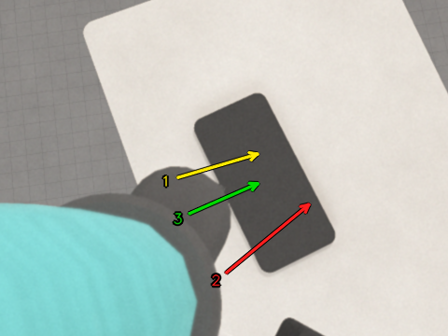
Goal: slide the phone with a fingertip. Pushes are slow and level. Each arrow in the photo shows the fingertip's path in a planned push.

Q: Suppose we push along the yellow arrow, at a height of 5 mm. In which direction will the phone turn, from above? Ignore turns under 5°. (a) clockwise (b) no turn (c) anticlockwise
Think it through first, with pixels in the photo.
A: The push goes from [177, 177] to [257, 154].
In the photo, it goes mostly right.
The center of mass is at [263, 180].
The push's line passes above the center of mass.
Pushing right, above the center of mass, turns it clockwise.
Answer: a
